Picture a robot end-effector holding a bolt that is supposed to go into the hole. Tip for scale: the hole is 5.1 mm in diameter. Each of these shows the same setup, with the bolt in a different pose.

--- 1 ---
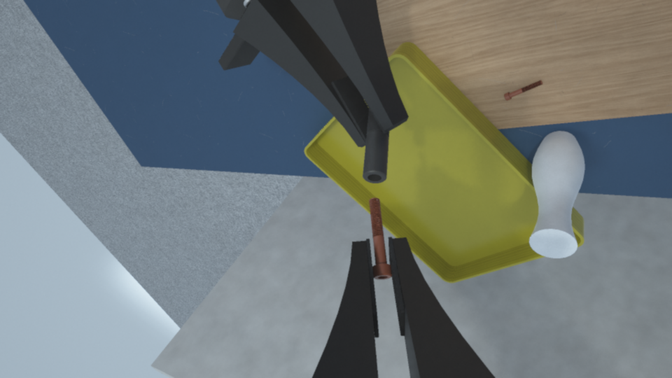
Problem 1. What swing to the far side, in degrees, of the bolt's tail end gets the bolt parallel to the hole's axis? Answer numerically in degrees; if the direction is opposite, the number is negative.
0
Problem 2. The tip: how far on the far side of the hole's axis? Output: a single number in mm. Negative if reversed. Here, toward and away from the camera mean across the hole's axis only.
1.0
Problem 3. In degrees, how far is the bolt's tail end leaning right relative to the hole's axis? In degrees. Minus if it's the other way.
9
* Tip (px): x=374, y=200
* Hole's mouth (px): x=374, y=177
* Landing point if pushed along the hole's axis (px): x=375, y=179

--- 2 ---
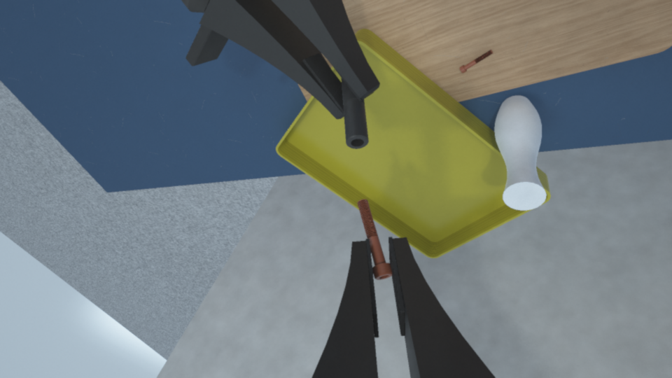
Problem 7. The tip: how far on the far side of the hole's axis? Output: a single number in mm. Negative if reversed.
1.8
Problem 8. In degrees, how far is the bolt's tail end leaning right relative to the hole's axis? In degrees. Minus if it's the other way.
10
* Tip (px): x=362, y=201
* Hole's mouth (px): x=357, y=142
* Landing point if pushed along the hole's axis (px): x=357, y=145

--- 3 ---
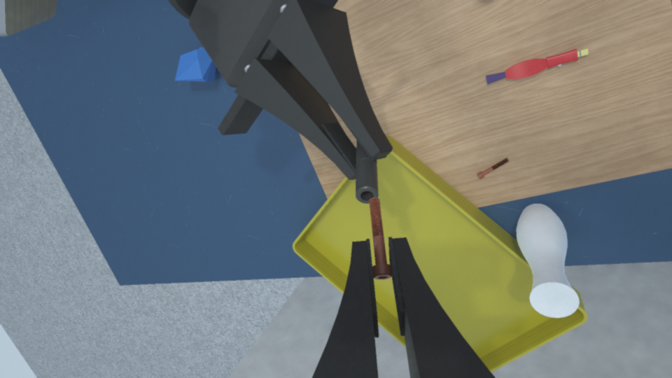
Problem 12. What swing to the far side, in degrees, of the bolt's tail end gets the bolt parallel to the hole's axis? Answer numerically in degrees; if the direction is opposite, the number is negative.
-20
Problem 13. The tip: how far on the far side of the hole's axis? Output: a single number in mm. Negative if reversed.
-5.2
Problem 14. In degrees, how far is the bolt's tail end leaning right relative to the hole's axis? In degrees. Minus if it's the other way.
4
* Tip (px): x=374, y=200
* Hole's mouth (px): x=366, y=195
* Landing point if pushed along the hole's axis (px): x=373, y=185

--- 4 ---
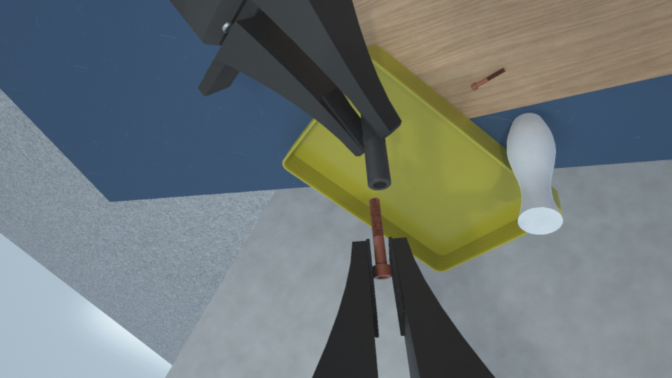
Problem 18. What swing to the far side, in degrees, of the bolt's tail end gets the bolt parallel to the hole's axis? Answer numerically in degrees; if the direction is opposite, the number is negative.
0
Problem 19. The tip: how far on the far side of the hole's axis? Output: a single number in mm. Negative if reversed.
-2.7
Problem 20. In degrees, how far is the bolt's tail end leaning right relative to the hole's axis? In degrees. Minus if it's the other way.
0
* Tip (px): x=374, y=200
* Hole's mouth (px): x=379, y=185
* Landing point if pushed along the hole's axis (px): x=372, y=182

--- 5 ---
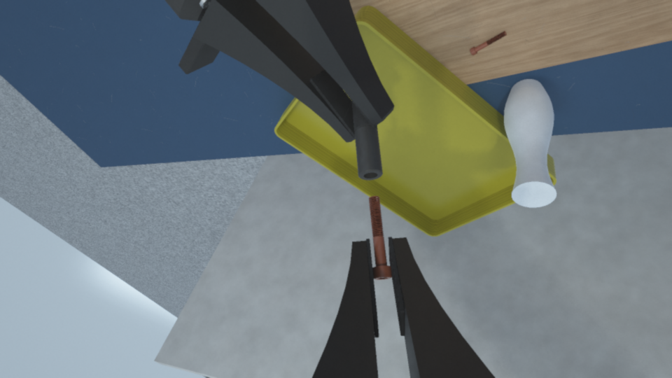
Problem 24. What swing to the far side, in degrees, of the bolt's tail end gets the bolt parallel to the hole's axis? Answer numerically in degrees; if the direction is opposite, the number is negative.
0
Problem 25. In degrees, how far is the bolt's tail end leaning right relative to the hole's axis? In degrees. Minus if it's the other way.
0
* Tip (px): x=374, y=197
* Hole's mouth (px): x=370, y=175
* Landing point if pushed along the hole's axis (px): x=371, y=175

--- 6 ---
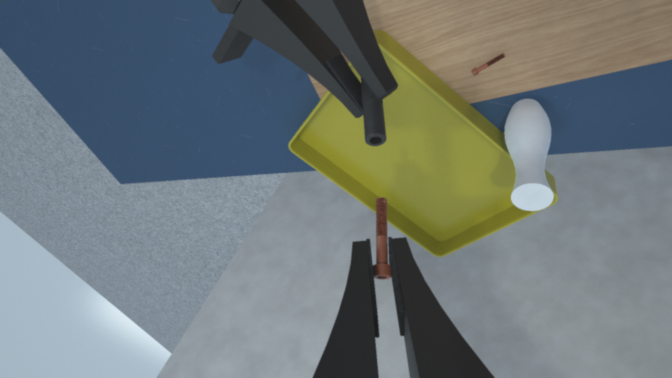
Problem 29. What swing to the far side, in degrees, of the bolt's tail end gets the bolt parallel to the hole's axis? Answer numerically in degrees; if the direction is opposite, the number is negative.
0
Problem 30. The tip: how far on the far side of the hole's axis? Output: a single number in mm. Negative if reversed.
-5.6
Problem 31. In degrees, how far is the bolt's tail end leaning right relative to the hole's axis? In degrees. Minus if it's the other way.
-4
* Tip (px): x=381, y=199
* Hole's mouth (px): x=375, y=140
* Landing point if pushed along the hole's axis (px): x=375, y=132

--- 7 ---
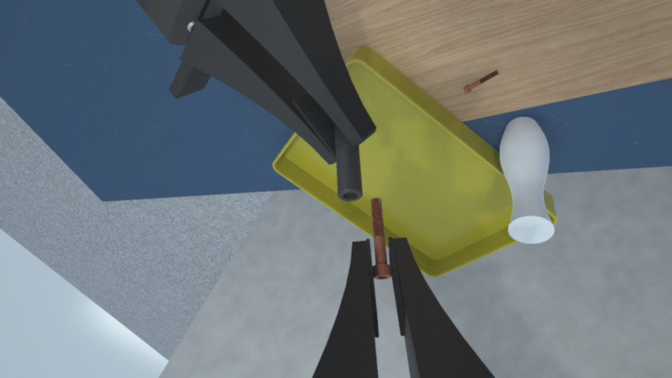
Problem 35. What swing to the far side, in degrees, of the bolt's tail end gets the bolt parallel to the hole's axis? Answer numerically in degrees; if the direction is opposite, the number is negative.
0
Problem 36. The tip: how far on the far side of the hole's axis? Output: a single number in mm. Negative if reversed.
4.1
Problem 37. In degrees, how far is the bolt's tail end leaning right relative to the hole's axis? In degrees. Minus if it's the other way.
-1
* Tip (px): x=376, y=199
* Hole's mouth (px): x=350, y=196
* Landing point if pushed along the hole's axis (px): x=375, y=199

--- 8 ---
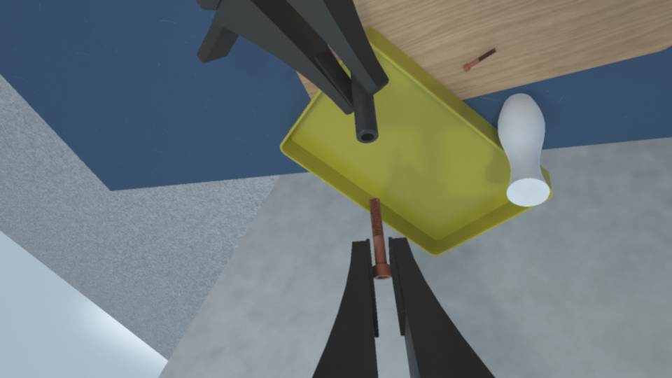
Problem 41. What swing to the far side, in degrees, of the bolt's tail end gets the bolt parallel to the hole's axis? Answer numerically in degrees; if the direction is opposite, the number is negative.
0
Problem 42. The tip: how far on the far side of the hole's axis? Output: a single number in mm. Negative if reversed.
0.0
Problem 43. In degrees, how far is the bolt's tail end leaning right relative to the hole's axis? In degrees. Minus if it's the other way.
0
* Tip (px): x=374, y=200
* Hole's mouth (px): x=367, y=137
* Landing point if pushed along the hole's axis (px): x=367, y=137
